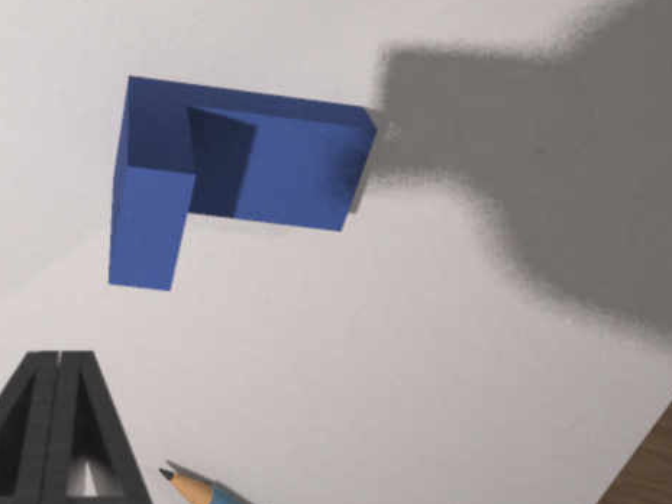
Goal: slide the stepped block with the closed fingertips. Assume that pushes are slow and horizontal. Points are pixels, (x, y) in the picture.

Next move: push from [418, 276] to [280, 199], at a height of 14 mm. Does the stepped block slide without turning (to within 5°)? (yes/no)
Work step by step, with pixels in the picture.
In the picture, it goes mostly left.
The center of mass is at [207, 167]. Projected to the push's height, it's at [206, 159].
The push's line passes through the center of mass.
Pushing left, through the center of mass, slides it with almost no turn.
Answer: yes
